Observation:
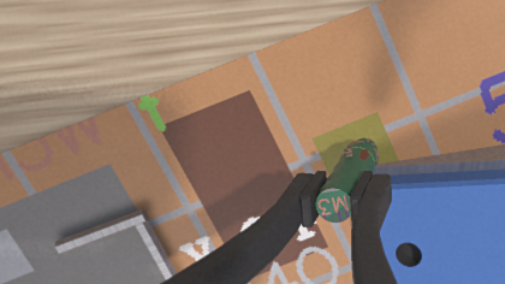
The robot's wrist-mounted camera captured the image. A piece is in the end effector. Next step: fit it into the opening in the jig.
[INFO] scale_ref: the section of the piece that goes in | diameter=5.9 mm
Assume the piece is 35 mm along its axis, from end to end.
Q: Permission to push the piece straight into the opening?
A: No. Tilt the piece's back end 8.4° left, pivoting on its tip. Shift the piece 9.1 mm right and 27.0 mm toward the bottom of the picture. Then push it straight in.
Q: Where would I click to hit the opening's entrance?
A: (408, 254)
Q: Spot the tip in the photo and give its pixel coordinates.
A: (365, 149)
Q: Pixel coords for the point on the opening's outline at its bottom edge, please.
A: (409, 267)
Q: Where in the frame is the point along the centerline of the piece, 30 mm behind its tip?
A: (339, 196)
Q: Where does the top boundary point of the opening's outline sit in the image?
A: (408, 242)
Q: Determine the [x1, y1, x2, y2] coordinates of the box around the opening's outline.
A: [395, 242, 422, 267]
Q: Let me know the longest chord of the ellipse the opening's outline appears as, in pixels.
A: 27 px
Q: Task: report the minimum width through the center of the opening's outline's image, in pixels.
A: 24 px
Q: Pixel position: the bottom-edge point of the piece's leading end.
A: (366, 161)
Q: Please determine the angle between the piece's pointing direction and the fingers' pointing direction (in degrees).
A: 0.0°
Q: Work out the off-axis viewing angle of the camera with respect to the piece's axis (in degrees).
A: 21.1°
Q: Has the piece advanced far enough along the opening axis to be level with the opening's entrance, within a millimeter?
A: yes
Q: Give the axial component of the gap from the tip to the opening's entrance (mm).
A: 0.5 mm
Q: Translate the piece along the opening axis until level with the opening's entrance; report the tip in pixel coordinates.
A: (366, 148)
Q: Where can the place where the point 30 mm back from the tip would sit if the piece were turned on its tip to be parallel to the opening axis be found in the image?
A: (318, 197)
